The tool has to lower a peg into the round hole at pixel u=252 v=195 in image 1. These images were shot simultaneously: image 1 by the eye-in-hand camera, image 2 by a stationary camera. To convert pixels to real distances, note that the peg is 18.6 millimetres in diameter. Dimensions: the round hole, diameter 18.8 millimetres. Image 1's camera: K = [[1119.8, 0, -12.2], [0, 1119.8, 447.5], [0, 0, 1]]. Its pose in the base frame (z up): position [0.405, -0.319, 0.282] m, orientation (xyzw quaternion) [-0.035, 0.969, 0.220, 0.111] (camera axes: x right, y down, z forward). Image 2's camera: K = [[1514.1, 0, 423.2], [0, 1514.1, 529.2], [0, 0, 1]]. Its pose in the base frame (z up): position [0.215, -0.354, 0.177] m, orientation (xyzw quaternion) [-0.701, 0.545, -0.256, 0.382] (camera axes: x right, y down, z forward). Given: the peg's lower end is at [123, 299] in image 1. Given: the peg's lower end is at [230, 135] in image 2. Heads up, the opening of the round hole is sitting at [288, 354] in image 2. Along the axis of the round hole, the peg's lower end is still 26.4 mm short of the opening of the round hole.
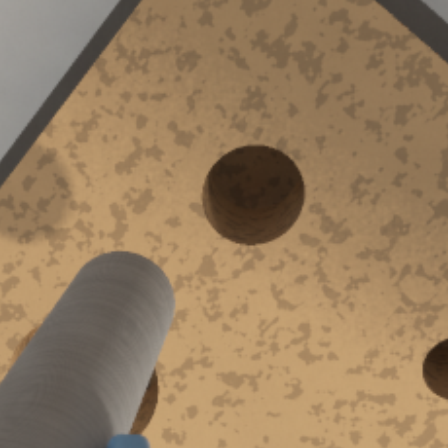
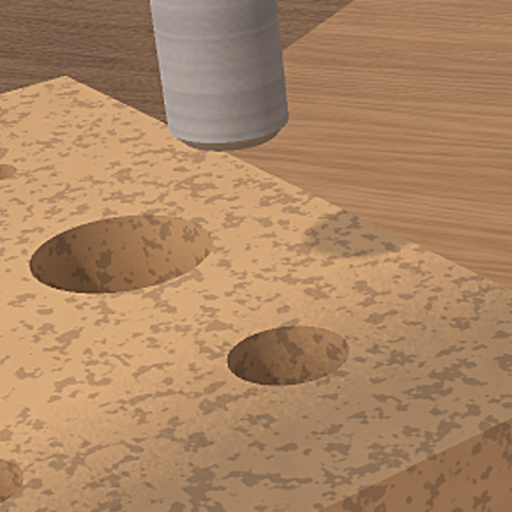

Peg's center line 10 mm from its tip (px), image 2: [222, 70]
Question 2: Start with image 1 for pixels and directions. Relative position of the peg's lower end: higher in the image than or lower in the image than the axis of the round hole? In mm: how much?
13.5 mm lower
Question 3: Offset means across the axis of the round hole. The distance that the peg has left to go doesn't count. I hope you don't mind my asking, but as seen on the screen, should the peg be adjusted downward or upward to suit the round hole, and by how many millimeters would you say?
Upward, 13.5 mm
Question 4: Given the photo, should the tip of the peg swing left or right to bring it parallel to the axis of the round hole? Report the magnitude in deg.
2° left
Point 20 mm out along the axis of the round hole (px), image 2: [273, 233]
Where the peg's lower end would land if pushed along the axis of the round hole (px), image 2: [251, 289]
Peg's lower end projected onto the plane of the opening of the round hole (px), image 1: [140, 259]
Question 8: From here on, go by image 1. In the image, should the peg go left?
No
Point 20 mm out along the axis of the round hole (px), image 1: [250, 221]
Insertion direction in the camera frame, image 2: [0.06, 0.81, 0.58]
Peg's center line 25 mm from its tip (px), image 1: [97, 347]
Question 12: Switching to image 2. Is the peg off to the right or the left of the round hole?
It's off to the left.
